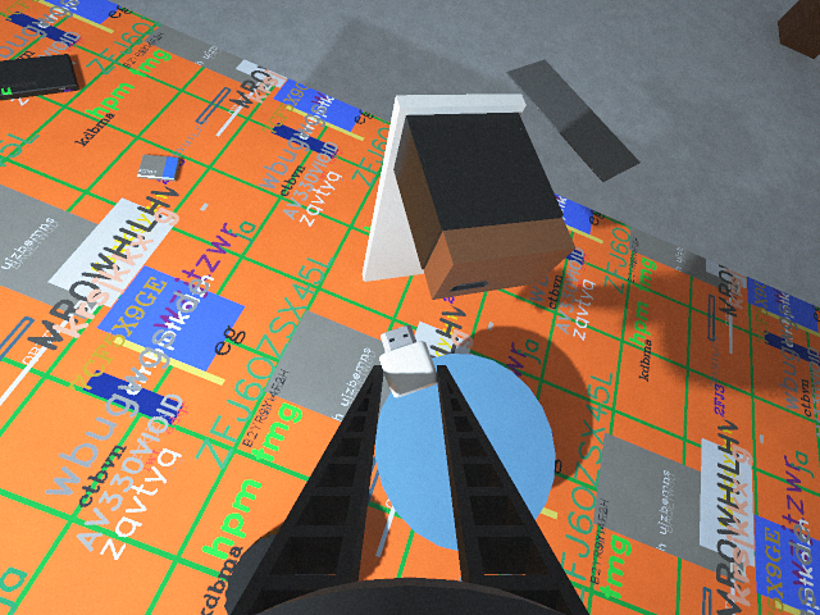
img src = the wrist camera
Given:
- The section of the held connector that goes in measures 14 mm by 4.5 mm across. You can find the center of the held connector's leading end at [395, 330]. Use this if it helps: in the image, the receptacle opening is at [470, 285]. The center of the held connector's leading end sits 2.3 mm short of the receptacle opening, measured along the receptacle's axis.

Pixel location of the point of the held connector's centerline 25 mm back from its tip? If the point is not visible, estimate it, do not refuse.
[414, 384]
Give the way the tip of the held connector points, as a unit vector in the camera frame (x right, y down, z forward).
[-0.33, -0.89, 0.31]
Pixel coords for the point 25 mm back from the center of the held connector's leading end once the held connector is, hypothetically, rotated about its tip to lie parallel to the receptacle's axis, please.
[409, 386]
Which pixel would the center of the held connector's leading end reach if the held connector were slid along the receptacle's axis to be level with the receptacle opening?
[394, 325]
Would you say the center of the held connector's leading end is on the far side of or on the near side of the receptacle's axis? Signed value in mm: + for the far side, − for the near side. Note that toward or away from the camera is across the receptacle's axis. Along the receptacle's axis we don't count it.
22
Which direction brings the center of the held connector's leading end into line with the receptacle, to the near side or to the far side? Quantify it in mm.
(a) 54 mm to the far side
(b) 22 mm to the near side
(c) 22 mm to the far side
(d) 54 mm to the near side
b
